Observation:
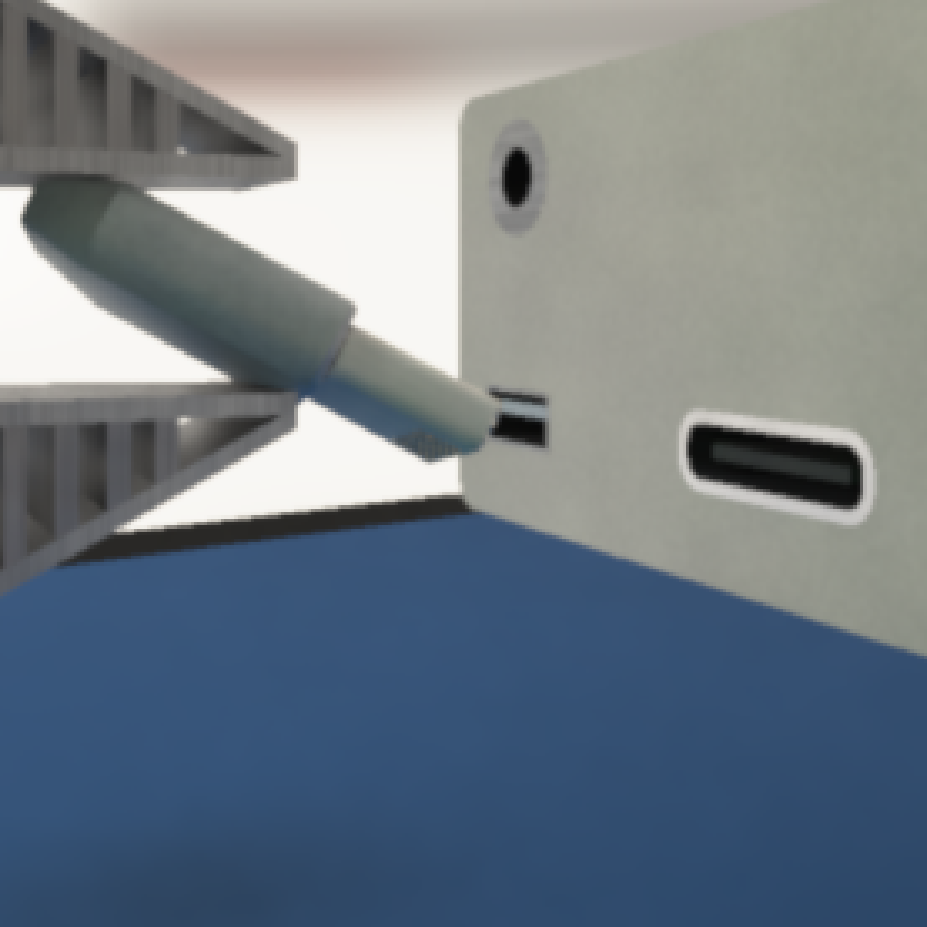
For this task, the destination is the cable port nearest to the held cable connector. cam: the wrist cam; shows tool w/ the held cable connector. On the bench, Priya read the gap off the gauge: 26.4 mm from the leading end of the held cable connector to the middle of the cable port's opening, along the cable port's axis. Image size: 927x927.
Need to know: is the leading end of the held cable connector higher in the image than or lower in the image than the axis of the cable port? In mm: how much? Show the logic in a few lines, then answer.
Leading end at (464, 436), cable port at (767, 463)
Gap along the axis ≈ 26.4 mm
Pushed straight in, it lands at (768, 427)
Its miss has a component of 36.2 px up in the image
Scale that way ≈ 12.76 px/mm
Offset = 36.2 / 12.76 = 2.8 mm
=> higher, 2.8 mm

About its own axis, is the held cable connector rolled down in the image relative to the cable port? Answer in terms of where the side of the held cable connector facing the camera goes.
no

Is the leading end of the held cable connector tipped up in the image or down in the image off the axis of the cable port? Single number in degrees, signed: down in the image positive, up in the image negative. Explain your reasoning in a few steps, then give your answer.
Leading end at (464, 436)
30 mm back along its center line: (109, 249)
If it were straight, that would be at (65, 449)
The difference has a component of 208.4 px up in the image
At about 13.82 px/mm, that's 208.4 / 13.82 = 15.1 mm
Its rear end leans asin(15.1 / 30) = 30° that way, so its leading end points down in the image
=> 30

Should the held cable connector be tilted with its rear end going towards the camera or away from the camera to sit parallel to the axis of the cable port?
towards

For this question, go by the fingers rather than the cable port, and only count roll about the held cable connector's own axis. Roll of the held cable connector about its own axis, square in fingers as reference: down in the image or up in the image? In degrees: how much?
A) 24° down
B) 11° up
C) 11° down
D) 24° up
B

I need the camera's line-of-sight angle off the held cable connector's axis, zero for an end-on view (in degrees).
82°

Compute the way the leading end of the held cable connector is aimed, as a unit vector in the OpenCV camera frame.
[0.88, 0.47, -0.08]

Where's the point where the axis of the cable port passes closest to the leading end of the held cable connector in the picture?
(464, 475)

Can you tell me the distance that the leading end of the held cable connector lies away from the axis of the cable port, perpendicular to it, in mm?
2.9 mm
